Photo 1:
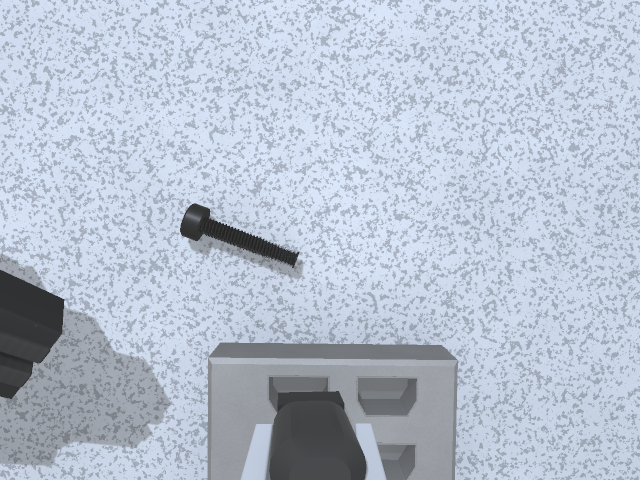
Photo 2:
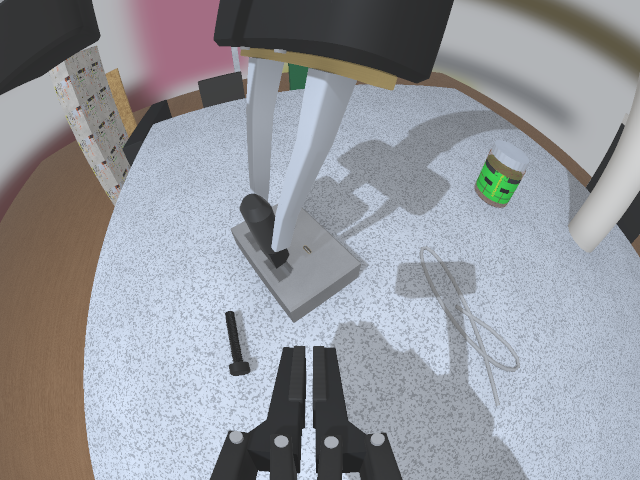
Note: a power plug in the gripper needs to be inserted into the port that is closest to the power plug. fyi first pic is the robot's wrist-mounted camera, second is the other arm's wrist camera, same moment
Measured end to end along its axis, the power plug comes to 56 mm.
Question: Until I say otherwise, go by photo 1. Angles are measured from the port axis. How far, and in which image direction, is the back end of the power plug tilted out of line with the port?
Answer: 3.3° to the right

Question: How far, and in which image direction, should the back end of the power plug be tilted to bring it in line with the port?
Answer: 3.3° to the left

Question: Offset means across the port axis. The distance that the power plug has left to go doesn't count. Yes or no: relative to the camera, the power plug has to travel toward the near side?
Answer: Yes

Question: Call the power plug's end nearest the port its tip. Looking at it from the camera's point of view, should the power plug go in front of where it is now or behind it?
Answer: front

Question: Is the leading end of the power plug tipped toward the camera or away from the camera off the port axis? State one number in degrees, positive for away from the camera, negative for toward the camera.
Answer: 6.9
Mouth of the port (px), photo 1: (298, 395)
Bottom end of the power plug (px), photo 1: (308, 411)
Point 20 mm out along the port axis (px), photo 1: (296, 417)
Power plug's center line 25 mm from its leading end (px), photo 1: (312, 435)
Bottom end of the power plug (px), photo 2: (276, 254)
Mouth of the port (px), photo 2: (279, 266)
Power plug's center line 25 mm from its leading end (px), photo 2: (266, 233)
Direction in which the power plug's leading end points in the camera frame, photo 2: [0.13, 0.61, 0.78]
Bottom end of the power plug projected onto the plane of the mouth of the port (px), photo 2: (278, 261)
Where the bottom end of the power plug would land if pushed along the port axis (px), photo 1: (309, 400)
